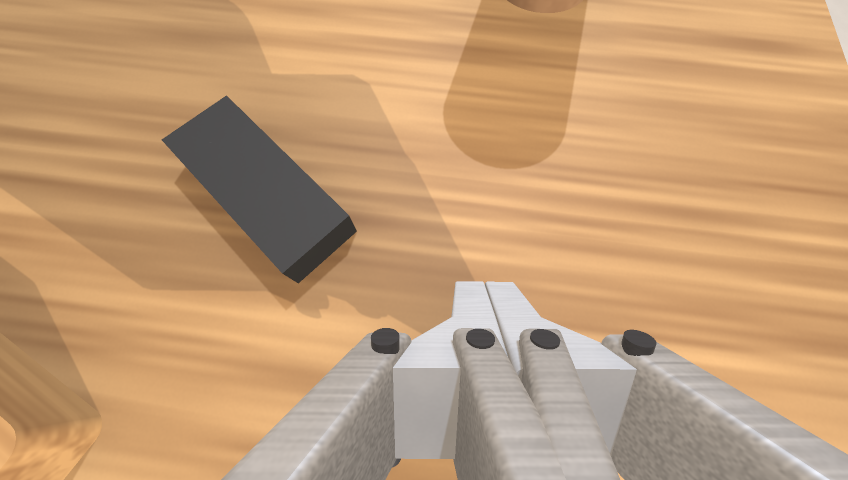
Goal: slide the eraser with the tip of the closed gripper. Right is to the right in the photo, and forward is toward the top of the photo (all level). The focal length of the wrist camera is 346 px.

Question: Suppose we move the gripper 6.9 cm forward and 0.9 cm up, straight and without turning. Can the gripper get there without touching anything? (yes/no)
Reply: yes

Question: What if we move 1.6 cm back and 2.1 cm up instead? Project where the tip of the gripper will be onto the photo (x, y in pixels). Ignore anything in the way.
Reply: (508, 405)

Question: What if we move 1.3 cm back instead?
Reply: (484, 378)

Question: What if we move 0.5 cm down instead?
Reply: (477, 320)
